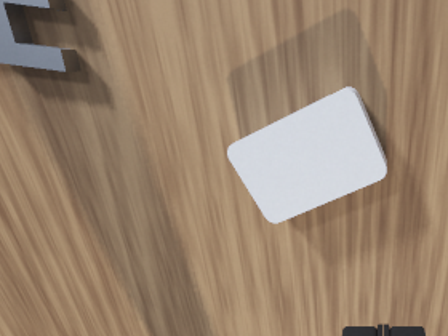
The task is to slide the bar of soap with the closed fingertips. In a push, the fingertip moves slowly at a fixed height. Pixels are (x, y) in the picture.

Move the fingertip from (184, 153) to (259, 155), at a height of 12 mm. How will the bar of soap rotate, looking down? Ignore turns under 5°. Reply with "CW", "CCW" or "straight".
straight
